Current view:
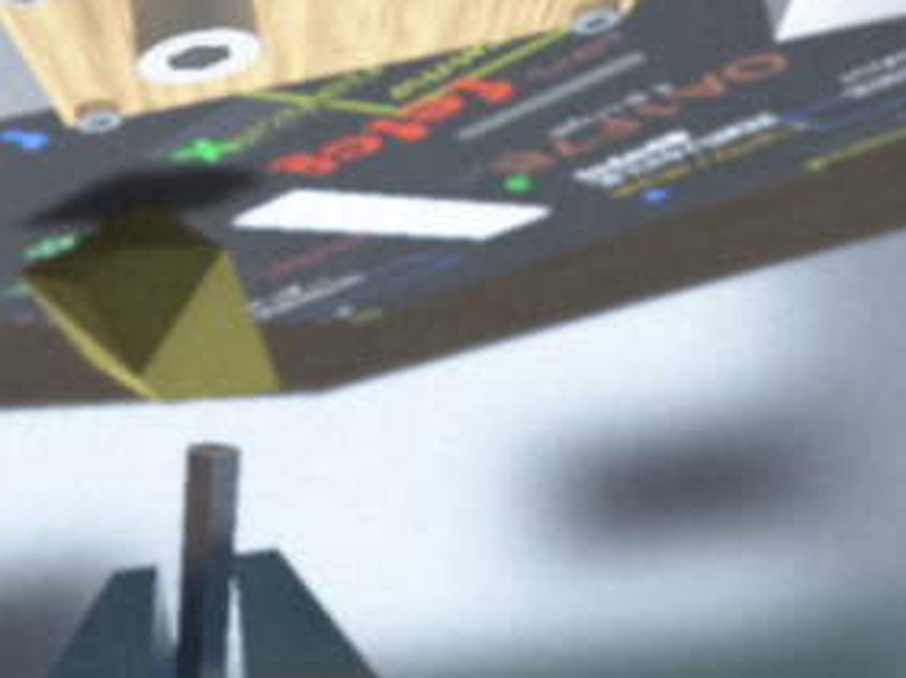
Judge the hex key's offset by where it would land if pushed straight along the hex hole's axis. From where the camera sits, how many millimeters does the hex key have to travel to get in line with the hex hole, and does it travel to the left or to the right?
4.6 mm, to the right
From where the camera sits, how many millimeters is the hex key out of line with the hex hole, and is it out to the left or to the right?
4.6 mm, to the left
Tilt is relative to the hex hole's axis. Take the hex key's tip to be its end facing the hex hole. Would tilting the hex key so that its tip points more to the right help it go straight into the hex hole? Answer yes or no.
no
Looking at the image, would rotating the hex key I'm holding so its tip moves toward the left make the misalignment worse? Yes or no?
No
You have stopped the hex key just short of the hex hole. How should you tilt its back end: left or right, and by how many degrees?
Right, 12°
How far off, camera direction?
2.4 mm too far from the camera.
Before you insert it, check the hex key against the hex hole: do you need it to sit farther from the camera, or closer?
Closer
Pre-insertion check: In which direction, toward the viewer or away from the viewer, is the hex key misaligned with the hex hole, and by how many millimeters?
Away from the viewer, 2.4 mm
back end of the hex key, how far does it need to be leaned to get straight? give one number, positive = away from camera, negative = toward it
-14°
